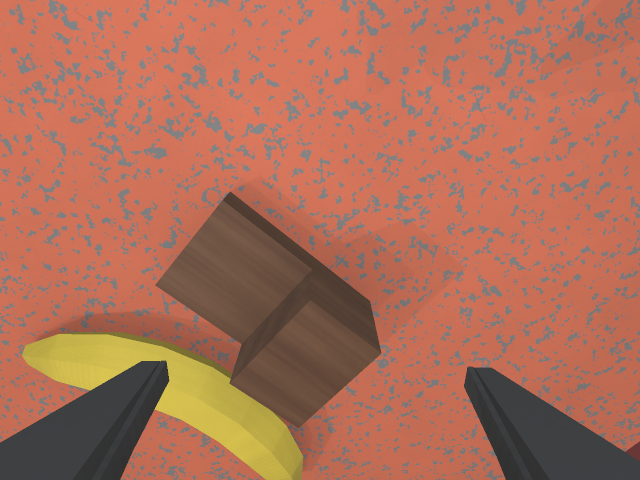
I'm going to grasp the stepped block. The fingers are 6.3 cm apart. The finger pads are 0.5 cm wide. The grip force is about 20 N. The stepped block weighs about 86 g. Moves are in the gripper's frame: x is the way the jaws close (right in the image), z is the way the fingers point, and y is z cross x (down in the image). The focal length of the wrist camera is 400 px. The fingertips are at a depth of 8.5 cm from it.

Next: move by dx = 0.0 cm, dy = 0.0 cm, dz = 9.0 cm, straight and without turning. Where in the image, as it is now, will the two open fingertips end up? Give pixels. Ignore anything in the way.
(245, 228) and (394, 231)

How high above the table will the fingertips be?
2.7 cm

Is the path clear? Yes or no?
Yes

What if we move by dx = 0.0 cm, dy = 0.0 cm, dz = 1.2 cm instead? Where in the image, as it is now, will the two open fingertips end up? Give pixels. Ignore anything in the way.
(186, 336) and (448, 341)

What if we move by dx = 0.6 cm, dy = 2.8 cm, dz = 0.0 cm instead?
(209, 467) and (474, 472)
